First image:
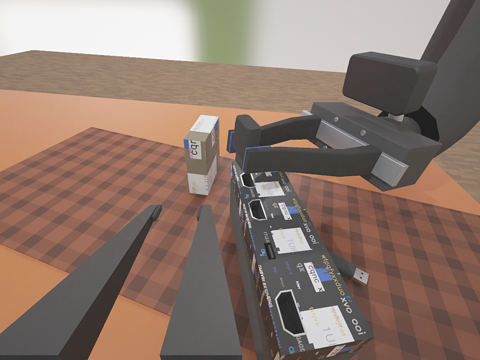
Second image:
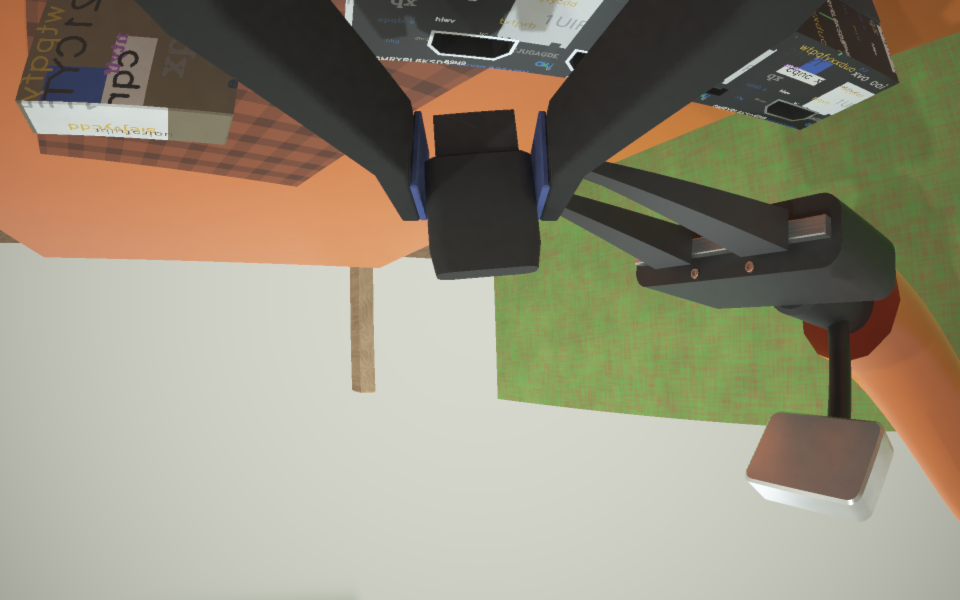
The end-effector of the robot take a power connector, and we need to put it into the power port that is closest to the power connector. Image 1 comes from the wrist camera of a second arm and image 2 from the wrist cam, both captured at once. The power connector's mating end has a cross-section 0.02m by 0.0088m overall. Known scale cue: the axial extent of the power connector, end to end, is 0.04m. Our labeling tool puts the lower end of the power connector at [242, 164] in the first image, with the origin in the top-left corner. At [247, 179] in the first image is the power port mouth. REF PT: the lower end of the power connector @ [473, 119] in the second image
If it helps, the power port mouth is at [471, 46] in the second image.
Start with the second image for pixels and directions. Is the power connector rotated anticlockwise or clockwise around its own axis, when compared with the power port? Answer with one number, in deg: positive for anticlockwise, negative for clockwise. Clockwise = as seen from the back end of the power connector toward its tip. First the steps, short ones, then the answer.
Across its tip, its midline runs from [434, 122] to [512, 116]
Matched to the power port, that would run from [434, 118] to [511, 120]
So it's rolled about 14° anticlockwise
Answer: 14
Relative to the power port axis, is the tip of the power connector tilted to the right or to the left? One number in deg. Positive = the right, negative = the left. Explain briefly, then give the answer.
Tip at [473, 119]
30 mm back along its center line: [483, 232]
If it were straight, that would be at [477, 233]
The difference has a component of 6.8 px to the right
At about 4.21 px/mm, that's 6.8 / 4.21 = 1.6 mm
Its back end leans asin(1.6 / 30) = 3° that way, so its tip points to the left
Answer: -3
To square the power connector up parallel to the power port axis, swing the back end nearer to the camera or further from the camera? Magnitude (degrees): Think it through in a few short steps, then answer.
If it were straight, the power connector would be seen about 65° from end-on
It's seen about 64° from end-on
Its back end leans 65 - 64 = 1° nearer to the camera, so its tip points further from the camera
Answer: 1° further
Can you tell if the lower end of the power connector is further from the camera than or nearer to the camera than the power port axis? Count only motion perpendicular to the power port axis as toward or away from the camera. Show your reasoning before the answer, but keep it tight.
The second image: tip at [473, 119], power port at [471, 46]
The first image: tip at [242, 164], power port at [247, 179]
Let g be the gap along the axis, d the offset away from the second image's camera, and s the offset to the right in the second image
s ≈ 0.0 mm
In the second image it looks 18.7 mm out along the axis: 0.84 g + 0.55 d = 18.7
In the first image it looks -5.1 mm across the axis (right is positive): -0.88 d + 0.48 s = -5.1
Solving: g = 18.5 mm, d = 5.8 mm
Answer: Further
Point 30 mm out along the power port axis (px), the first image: [250, 151]
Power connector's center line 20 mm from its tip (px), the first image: [245, 144]
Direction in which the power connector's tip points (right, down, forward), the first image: [-0.09, 0.75, 0.65]
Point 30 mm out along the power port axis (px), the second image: [474, 152]
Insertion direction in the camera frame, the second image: [-0.03, -1.00, 0.09]
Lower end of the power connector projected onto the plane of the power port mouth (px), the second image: [471, 58]
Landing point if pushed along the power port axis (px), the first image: [241, 181]
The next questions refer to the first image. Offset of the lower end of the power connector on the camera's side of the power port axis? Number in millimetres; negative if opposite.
2.8
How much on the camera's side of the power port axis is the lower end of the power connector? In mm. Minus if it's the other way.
2.8
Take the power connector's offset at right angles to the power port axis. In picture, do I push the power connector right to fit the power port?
Yes
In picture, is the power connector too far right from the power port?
No
